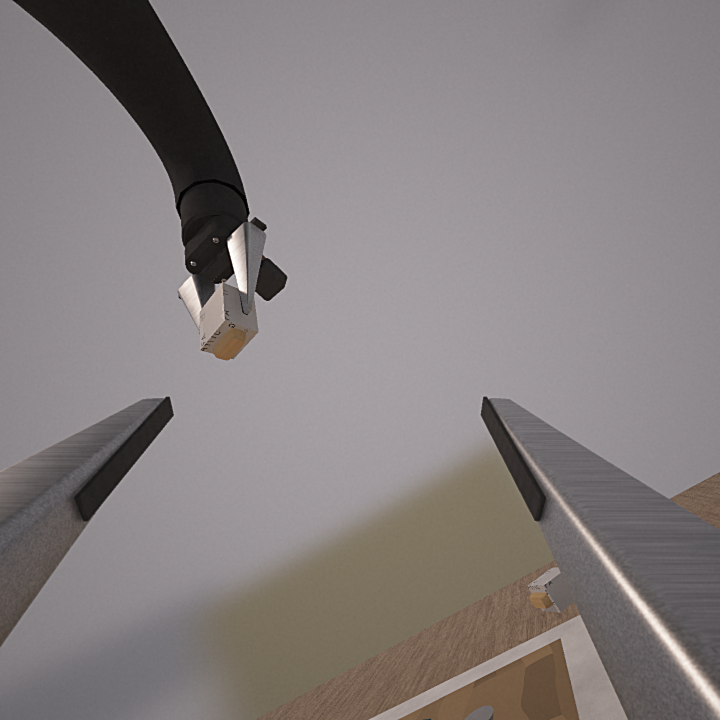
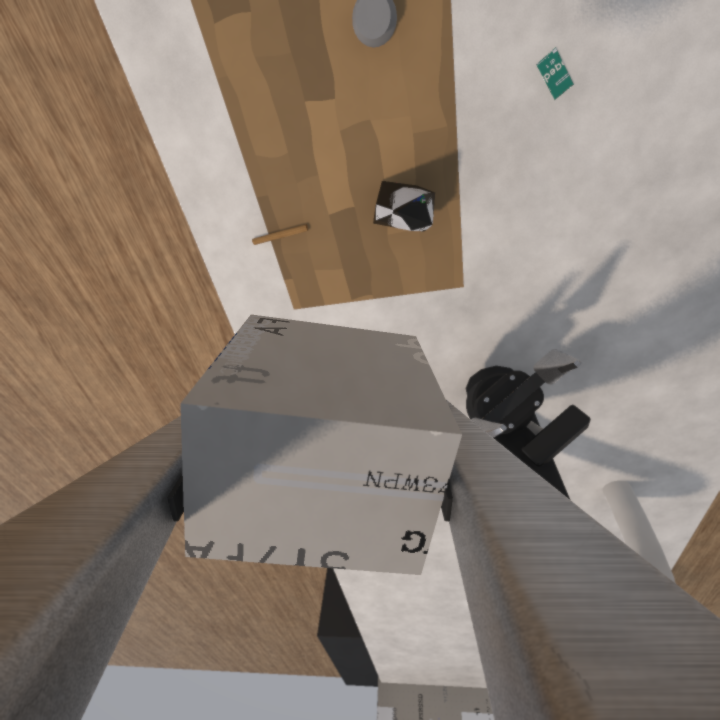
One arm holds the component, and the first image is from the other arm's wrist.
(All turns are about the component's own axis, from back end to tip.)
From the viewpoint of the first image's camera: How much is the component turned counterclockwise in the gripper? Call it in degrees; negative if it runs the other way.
9
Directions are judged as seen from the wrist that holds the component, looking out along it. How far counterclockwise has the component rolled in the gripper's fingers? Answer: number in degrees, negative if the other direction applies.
-9
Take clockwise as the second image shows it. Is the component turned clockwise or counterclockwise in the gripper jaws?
clockwise
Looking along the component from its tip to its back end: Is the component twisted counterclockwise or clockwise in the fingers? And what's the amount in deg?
9° counterclockwise
